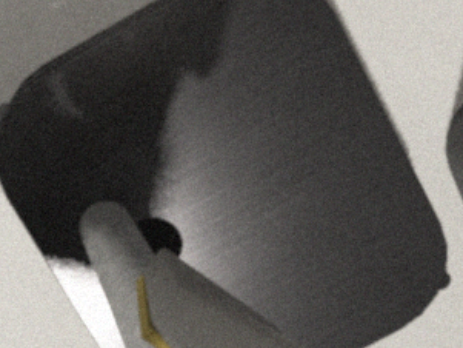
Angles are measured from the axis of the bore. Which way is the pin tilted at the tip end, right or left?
Left

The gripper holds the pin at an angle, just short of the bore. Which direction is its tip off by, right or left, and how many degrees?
Left, 7.0 degrees

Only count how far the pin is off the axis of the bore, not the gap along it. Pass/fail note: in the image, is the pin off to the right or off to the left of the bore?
Off to the left

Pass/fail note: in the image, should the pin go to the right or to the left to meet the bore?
To the right

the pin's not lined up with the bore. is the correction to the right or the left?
to the right

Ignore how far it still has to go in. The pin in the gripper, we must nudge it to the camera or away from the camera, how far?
Away from the camera, 6.8 mm.

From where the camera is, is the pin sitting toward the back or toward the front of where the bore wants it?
front
